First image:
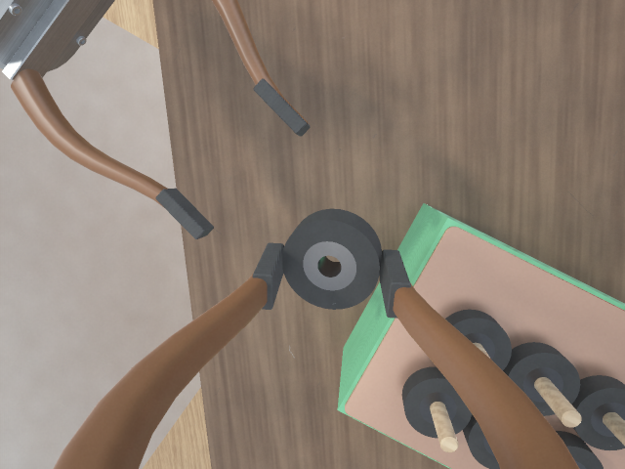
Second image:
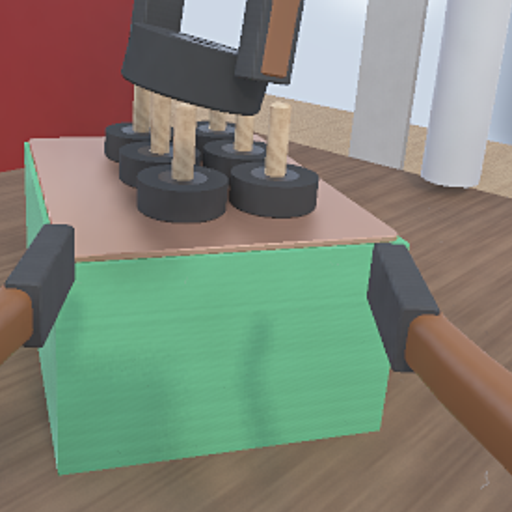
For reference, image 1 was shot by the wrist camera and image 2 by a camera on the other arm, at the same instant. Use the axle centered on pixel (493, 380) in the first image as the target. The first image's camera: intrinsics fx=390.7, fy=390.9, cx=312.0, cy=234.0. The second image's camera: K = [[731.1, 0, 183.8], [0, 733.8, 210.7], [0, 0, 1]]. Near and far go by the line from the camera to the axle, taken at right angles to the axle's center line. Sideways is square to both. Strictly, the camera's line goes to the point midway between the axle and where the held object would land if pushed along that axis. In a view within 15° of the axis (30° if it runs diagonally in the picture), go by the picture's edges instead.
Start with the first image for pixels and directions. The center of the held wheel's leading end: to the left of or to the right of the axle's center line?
left
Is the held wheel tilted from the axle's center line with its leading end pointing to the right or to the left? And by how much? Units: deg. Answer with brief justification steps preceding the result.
Leading end at (335, 251)
10 mm back along its center line: (331, 262)
If it were straight, that would be at (334, 257)
The difference has a component of 4.5 px to the left
At about 2.53 px/mm, that's 4.5 / 2.53 = 1.8 mm
Its tail end leans asin(1.8 / 10) = 10° that way, so its leading end points to the right
So: right, 10 degrees
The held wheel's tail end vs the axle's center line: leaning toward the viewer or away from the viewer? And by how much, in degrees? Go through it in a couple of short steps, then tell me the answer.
Leading end at (335, 251)
10 mm back along its center line: (331, 262)
If it were straight, that would be at (334, 257)
The difference has a component of 3.7 px away from the viewer
At about 2.51 px/mm, that's 3.7 / 2.51 = 1.5 mm
Its tail end leans asin(1.5 / 10) = 9° that way, so its leading end points toward the viewer
So: away, 9 degrees
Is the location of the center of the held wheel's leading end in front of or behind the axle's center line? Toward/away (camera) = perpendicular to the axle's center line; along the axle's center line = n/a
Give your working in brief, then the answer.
The first image: leading end at (335, 251), axle at (493, 380)
The second image: leading end at (189, 94), axle at (185, 104)
Let g be the gap along the axis, d the offset away from the first image's camera, and s the offset to the right in the first image
s ≈ -44.5 mm
In the first image it looks -67.3 mm out along the axis: 0.55 g + 0.82 d + 0.15 s = -67.3
In the second image it looks 2.8 mm out along the axis: 0.98 g + 0.18 d + 0.09 s = 2.8
Solving: g = 23.4 mm, d = -89.6 mm
So: in front
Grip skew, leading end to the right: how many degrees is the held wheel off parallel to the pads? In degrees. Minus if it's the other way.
9
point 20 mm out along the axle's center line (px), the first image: (509, 405)
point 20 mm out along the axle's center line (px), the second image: (188, 54)
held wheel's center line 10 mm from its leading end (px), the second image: (200, 57)
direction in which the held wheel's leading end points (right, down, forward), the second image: [-0.27, 0.92, 0.27]
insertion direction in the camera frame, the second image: [-0.04, 0.94, 0.34]
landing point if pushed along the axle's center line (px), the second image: (185, 177)
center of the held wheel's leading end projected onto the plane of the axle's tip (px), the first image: (338, 241)
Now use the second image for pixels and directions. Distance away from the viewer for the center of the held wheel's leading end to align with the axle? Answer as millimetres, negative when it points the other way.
100.1
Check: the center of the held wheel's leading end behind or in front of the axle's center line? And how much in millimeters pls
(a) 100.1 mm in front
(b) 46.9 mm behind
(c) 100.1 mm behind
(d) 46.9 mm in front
a
